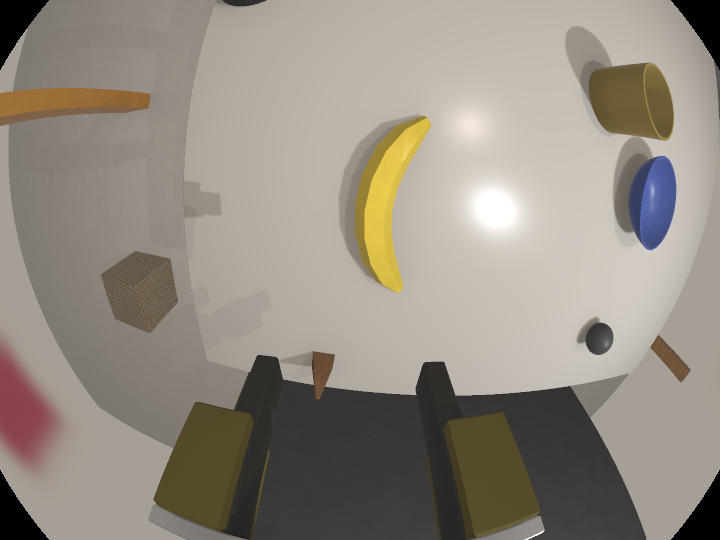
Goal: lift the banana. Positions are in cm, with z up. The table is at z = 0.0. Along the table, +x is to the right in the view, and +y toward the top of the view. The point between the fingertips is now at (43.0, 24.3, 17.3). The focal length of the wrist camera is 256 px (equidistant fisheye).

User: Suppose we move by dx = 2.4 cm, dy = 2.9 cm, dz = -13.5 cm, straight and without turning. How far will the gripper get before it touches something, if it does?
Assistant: All the way

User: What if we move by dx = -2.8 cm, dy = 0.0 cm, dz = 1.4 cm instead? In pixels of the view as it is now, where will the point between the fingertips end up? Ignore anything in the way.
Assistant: (271, 399)

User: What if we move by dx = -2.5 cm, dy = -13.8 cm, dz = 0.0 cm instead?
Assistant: (323, 479)

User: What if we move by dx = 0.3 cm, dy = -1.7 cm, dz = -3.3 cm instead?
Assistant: (358, 348)

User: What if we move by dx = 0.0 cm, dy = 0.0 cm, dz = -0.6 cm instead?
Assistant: (350, 363)

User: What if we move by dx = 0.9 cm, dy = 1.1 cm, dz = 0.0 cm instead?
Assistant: (375, 356)

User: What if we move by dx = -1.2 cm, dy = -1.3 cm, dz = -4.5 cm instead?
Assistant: (331, 328)

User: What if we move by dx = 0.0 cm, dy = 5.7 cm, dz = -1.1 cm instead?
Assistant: (347, 218)

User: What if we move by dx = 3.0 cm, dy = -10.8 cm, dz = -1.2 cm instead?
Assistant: (396, 453)
